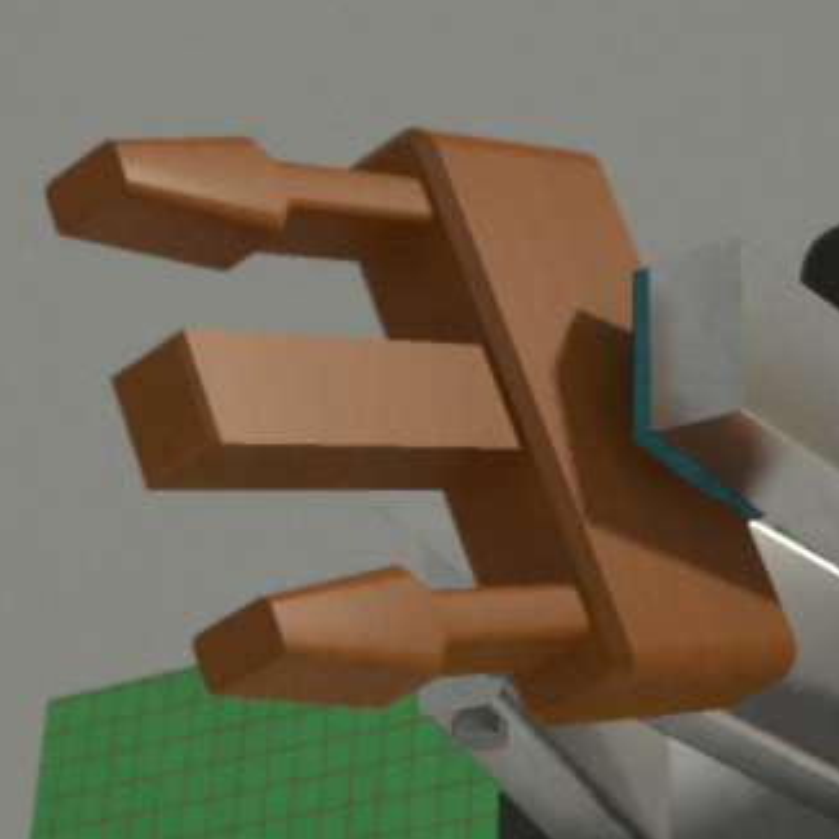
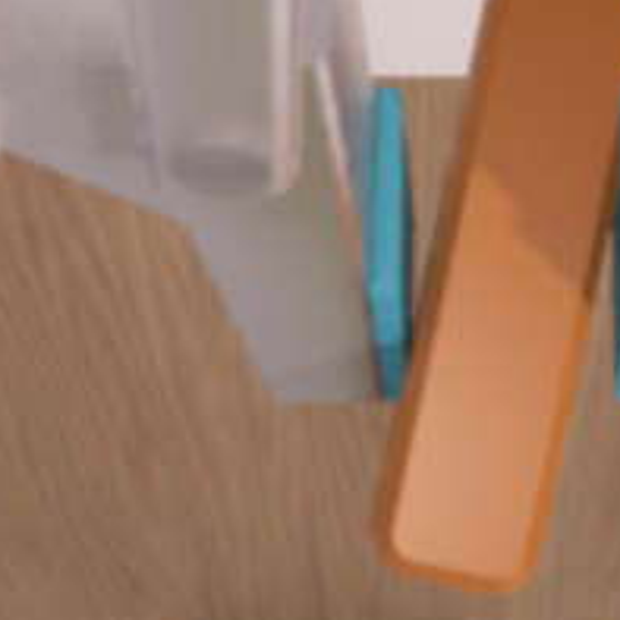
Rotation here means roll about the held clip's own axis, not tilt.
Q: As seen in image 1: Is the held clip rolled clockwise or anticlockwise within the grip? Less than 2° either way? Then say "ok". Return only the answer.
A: Anticlockwise

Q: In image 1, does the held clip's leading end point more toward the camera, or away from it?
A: Toward
